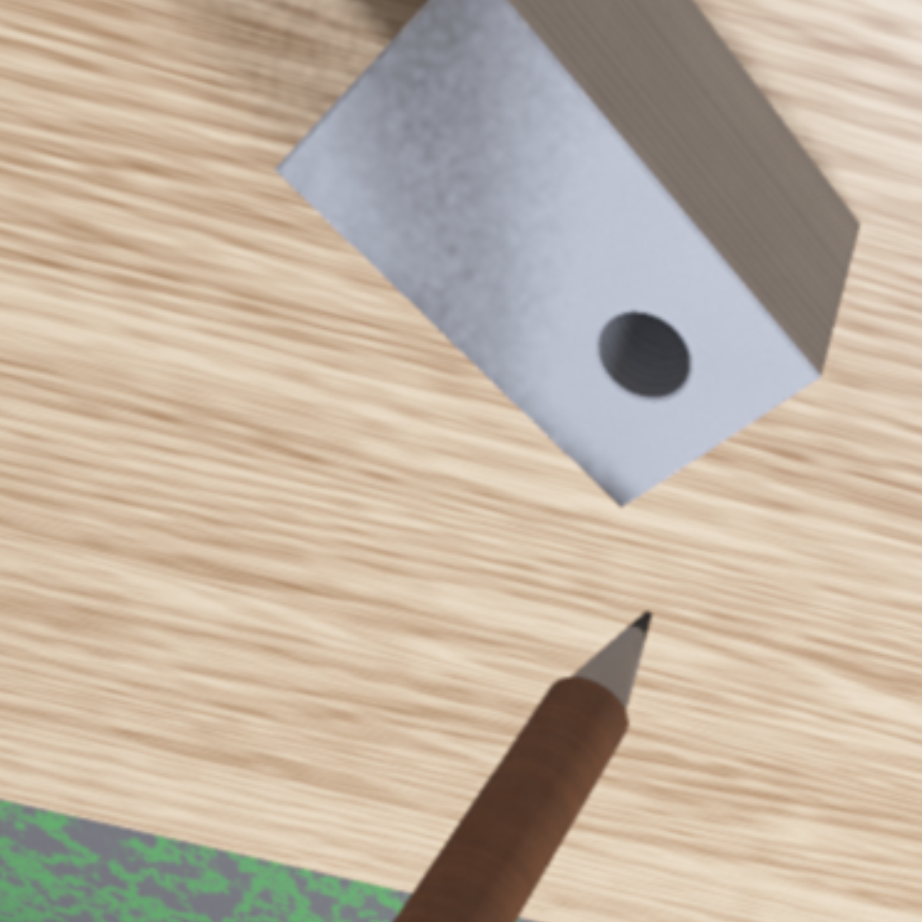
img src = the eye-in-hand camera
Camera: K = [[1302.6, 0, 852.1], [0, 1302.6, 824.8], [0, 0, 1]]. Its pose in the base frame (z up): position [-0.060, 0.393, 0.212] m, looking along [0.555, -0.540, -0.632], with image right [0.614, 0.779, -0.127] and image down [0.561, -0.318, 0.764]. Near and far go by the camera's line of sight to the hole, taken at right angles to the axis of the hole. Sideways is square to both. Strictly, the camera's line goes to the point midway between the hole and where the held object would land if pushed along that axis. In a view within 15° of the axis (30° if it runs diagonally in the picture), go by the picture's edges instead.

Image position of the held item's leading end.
[648, 613]
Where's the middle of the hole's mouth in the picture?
[643, 357]
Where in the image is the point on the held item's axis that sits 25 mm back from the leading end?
[590, 707]
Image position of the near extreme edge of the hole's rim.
[656, 318]
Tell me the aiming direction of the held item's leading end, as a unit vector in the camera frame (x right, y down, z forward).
[0.26, -0.69, 0.67]
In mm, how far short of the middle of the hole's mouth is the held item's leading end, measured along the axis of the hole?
14.6 mm
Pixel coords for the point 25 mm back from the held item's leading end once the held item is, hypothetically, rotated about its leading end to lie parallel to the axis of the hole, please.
[612, 719]
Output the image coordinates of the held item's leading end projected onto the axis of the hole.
[620, 411]
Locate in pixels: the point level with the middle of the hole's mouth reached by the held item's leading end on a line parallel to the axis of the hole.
[667, 558]
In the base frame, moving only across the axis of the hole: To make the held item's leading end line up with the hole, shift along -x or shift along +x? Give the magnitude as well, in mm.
30.1 mm -x
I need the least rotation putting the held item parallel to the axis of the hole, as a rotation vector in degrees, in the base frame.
[-4, 8, 0]
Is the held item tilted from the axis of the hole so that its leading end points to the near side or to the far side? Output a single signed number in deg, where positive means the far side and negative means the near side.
1
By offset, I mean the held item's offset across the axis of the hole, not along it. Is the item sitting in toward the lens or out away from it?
out
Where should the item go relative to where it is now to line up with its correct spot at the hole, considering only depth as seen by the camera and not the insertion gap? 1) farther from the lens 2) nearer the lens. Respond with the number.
2
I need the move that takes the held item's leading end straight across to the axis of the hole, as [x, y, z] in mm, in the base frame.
[-30.1, 24.5, 0.0]
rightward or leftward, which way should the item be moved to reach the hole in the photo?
leftward
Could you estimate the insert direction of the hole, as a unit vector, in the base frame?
[0.00, 0.00, -1.00]
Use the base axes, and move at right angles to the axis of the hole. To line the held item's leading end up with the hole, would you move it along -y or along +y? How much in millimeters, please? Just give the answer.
24.5 mm +y
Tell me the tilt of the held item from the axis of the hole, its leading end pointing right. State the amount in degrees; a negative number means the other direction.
9
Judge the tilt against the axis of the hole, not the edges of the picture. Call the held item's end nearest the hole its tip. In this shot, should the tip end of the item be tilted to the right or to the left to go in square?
It should be tilted to the left.
